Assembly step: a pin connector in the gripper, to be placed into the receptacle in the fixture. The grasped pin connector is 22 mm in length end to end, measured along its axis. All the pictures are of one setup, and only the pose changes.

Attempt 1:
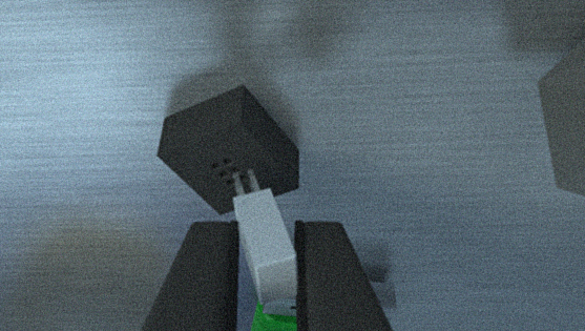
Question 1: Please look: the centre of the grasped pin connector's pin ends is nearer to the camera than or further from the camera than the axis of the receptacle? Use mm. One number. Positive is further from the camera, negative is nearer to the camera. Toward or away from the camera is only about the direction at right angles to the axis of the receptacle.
-1.8
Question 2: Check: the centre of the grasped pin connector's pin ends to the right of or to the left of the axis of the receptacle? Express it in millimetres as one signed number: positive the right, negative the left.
2.7
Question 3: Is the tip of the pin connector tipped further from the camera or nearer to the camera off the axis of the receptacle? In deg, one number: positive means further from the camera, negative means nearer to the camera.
11
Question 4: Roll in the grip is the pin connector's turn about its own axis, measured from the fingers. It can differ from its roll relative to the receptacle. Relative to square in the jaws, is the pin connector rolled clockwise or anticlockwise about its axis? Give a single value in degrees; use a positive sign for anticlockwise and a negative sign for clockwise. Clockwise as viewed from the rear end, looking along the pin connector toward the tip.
5
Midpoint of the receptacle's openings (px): (229, 172)

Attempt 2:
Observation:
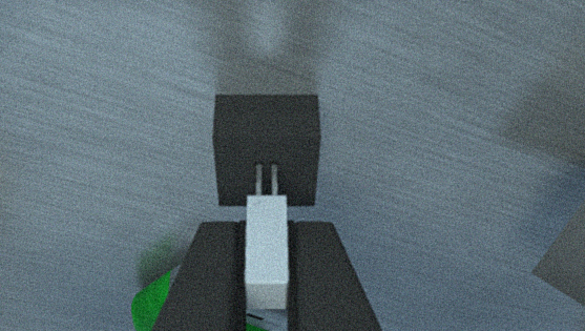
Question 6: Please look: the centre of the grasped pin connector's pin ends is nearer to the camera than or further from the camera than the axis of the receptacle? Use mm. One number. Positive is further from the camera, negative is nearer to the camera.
0.0
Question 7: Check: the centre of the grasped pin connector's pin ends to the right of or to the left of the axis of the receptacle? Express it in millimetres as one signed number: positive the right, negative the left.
0.0
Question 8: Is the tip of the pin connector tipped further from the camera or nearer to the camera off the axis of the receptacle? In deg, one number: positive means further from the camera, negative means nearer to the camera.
0
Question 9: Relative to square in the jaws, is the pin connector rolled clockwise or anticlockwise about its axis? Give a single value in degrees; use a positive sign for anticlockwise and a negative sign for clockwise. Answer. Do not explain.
0
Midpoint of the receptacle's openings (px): (266, 173)

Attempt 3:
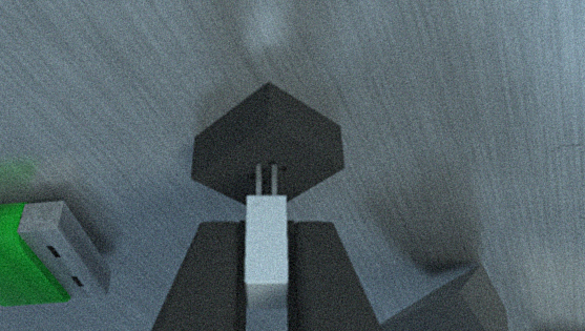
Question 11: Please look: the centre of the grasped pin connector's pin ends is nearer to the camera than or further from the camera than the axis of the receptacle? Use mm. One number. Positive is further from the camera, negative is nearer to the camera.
0.1
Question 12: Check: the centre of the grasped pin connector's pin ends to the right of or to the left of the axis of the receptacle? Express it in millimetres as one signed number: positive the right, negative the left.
-0.1
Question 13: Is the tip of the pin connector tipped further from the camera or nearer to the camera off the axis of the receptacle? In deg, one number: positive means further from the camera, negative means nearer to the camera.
1
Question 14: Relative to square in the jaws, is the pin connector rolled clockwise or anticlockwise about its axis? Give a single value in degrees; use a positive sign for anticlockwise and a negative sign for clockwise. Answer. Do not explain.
0
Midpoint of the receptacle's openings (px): (267, 173)

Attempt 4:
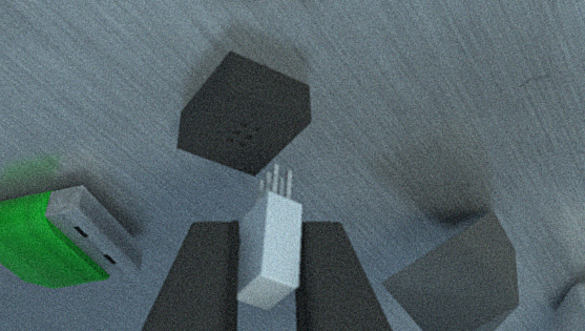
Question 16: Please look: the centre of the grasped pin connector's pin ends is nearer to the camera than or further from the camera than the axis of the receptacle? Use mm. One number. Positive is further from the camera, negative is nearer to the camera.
-3.0
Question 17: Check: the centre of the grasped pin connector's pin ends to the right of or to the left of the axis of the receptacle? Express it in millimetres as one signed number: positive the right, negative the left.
5.8
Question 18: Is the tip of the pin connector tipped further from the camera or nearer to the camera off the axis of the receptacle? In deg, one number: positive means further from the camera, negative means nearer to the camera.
3
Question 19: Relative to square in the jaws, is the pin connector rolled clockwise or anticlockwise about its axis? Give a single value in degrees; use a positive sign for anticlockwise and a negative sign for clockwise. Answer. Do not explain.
-29
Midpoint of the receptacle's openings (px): (242, 135)

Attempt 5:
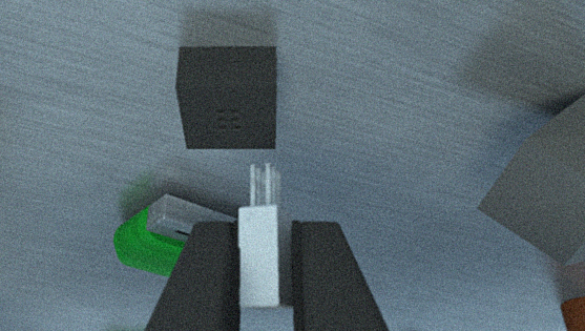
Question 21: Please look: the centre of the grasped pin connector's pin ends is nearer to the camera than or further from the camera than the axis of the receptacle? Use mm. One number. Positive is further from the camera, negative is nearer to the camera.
-4.9
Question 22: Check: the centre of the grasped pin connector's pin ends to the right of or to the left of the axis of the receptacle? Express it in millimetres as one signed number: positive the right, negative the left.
6.5
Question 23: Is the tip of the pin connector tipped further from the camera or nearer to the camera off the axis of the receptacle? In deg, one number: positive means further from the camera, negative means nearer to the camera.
-16
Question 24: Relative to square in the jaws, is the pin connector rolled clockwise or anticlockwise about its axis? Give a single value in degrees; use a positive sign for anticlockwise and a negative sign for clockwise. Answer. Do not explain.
18
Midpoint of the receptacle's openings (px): (228, 120)

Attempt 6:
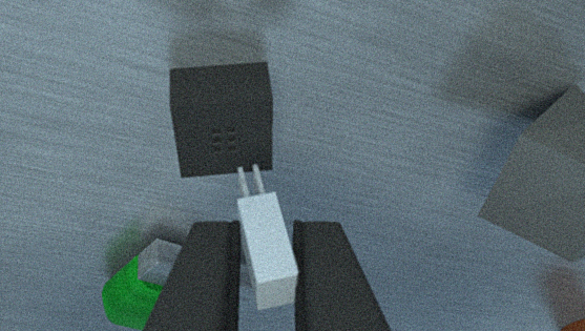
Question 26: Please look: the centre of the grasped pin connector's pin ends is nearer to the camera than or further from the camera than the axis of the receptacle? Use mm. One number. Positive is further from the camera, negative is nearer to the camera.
0.0
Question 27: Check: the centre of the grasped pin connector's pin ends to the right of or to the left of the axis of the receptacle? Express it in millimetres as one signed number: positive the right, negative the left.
3.4
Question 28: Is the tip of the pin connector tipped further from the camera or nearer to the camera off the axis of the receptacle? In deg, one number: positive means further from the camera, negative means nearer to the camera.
1
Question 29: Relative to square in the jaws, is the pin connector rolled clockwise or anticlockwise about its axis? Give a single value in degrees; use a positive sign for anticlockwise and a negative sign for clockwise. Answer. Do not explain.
0
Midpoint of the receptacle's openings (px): (224, 140)

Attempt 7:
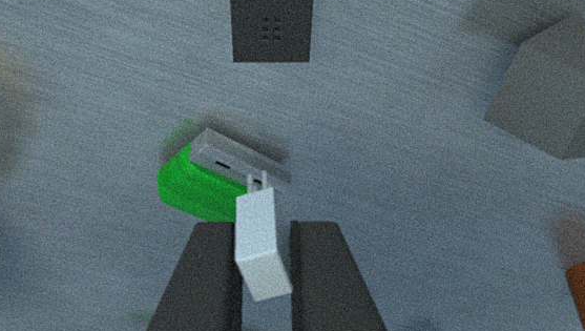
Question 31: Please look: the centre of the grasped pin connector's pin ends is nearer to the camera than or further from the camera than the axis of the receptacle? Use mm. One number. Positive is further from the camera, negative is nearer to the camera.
-0.3
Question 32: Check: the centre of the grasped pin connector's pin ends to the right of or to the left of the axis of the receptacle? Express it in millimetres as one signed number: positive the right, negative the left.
-1.9
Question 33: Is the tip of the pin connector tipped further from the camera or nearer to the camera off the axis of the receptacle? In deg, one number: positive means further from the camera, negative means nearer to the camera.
18
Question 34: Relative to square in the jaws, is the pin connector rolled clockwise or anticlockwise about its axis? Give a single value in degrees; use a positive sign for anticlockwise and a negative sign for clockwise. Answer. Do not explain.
18
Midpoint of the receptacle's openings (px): (271, 29)

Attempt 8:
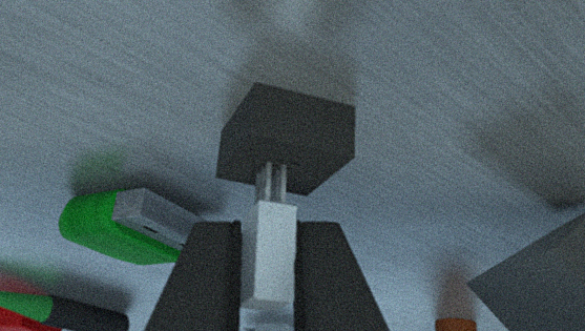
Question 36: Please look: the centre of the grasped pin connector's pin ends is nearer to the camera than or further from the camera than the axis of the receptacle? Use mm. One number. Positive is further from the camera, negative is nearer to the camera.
0.4
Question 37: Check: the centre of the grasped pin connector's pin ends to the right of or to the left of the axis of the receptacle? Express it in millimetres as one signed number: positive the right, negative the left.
-1.6
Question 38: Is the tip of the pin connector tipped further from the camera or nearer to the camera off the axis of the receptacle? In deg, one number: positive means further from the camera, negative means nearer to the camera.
-1
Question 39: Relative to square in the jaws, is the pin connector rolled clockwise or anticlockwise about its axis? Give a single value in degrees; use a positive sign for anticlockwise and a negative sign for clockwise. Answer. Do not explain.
-18
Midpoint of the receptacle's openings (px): (281, 168)
